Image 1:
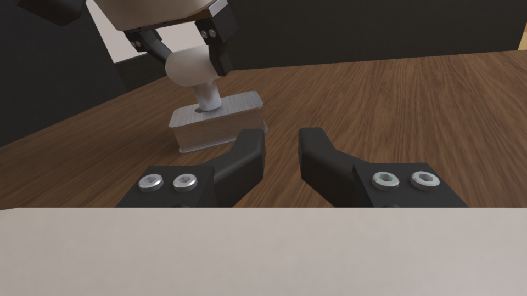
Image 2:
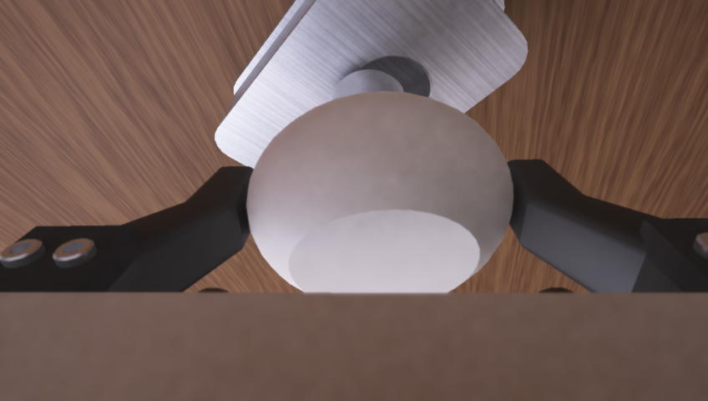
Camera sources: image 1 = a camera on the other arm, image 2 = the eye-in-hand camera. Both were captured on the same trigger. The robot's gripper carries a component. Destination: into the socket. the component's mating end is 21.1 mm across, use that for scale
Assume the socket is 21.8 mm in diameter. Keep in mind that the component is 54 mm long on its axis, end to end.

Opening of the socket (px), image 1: [206, 107]
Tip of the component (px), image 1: [211, 107]
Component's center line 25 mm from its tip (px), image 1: [203, 81]
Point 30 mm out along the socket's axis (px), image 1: [196, 77]
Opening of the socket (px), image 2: [391, 94]
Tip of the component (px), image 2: [367, 98]
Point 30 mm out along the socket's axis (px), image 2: [395, 169]
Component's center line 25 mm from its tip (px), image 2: [373, 161]
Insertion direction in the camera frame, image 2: [0.04, -0.74, 0.67]
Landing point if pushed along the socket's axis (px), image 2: [367, 97]
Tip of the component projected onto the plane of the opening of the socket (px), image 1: [211, 108]
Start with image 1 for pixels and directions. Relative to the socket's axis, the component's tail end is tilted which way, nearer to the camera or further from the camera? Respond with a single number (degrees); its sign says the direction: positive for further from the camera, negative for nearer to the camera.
4
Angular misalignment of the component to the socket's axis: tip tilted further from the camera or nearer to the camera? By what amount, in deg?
4° nearer
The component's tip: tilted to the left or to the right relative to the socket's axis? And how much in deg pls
1° right
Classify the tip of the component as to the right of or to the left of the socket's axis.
Right
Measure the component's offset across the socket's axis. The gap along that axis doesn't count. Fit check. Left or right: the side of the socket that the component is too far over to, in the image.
Right
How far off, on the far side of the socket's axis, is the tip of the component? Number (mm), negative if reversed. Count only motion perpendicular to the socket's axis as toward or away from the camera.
-4.9
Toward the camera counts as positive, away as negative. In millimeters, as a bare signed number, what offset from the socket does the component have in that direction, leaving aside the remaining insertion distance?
4.9
